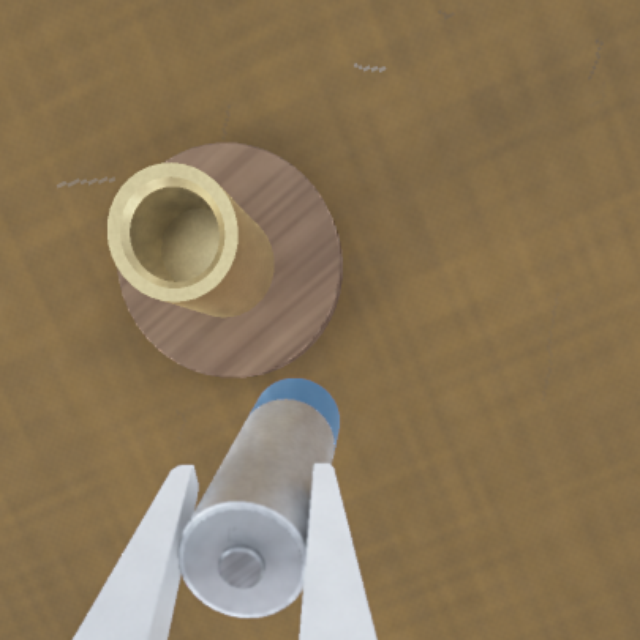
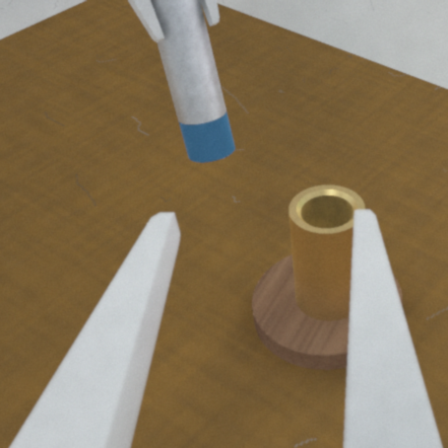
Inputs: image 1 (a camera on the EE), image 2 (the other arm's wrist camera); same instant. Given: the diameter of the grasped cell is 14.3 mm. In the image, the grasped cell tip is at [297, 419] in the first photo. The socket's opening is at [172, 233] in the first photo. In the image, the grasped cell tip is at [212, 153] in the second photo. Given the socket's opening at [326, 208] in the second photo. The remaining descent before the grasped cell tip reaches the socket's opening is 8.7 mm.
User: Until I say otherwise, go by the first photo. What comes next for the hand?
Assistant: Tilt the grasped cell's rear end 15 degrees up in the image, pivoting on its tip. Move the grasped cell 22.2 mm left and 31.2 mm up in the image. Then guide it straight in.
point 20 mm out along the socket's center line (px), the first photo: [131, 208]
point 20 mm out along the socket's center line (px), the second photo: [324, 153]
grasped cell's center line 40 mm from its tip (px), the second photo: [178, 20]
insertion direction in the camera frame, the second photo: [-0.02, 0.72, 0.69]
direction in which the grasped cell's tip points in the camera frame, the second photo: [0.13, 0.85, 0.52]
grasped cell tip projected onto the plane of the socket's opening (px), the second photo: [215, 176]
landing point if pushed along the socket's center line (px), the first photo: [303, 416]

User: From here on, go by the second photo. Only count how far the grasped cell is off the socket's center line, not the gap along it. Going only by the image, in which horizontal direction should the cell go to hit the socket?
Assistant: Rightward

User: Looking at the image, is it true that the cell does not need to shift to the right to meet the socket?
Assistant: No
